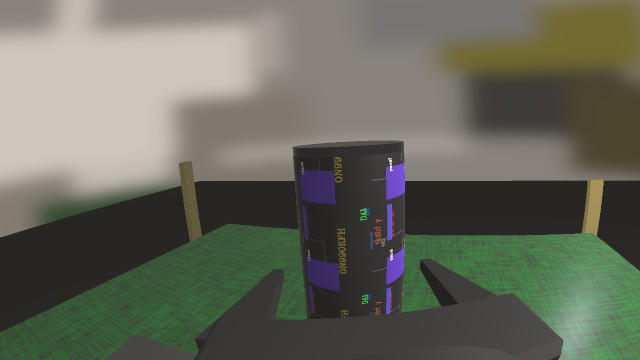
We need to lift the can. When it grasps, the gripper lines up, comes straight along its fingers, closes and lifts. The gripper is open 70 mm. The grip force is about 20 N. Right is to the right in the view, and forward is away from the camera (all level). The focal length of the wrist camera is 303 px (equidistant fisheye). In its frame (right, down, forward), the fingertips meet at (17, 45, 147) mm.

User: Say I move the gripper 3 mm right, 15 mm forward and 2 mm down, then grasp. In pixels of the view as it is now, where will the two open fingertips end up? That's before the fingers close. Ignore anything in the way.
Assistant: (292, 263) and (417, 255)

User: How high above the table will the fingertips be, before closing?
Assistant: 59 mm

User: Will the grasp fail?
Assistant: Yes
